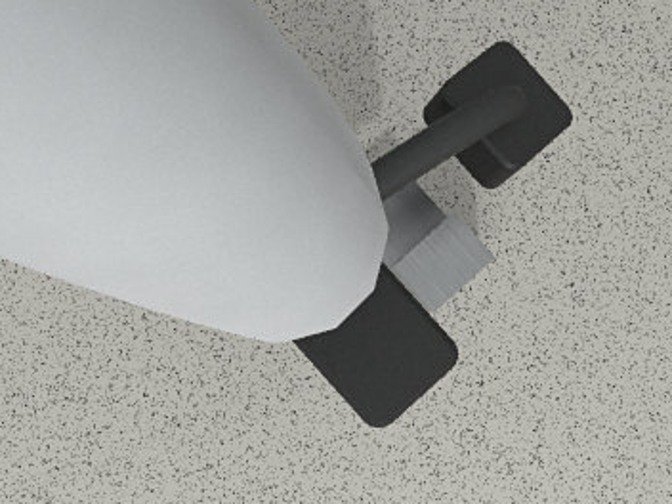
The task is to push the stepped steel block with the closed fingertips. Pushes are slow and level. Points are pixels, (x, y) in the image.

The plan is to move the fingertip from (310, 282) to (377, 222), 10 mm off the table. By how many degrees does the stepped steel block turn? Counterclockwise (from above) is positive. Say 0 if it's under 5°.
-24
